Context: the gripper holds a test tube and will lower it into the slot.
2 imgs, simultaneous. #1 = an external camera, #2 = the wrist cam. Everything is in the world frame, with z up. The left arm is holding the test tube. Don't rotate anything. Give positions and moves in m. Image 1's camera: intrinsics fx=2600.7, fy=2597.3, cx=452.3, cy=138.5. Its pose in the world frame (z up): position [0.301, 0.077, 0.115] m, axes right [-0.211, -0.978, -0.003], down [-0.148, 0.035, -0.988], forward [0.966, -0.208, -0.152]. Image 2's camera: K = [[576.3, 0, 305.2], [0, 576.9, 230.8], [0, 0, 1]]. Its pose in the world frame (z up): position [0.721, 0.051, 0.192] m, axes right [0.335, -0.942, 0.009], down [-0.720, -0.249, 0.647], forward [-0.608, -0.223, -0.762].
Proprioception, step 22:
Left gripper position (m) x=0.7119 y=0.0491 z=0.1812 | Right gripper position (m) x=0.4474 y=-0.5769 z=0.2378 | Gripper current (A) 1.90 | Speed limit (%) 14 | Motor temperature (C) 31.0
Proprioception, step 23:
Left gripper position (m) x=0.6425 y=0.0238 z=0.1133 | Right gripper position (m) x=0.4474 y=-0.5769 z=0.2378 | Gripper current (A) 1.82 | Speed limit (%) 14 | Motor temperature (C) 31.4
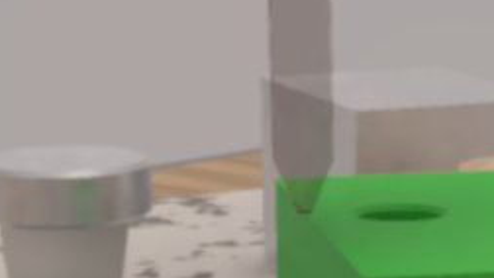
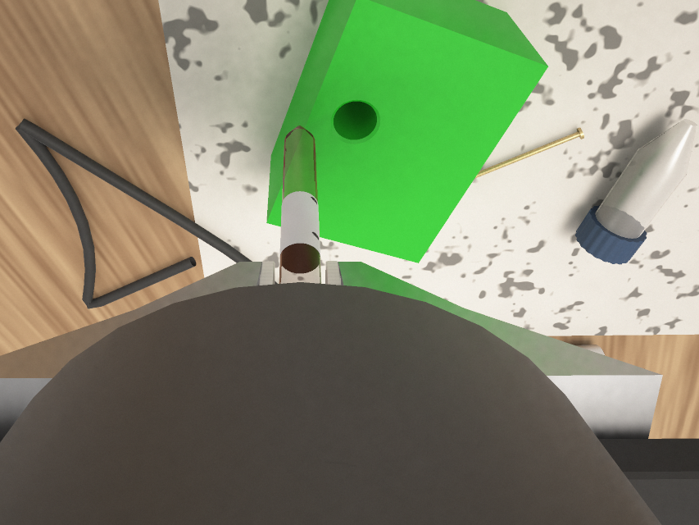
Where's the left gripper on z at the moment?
0.1133

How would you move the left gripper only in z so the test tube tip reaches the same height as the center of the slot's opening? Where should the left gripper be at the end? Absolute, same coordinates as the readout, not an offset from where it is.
x=0.6425 y=0.0238 z=0.1117

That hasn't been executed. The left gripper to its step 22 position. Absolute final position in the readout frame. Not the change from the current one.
x=0.7119 y=0.0491 z=0.1812
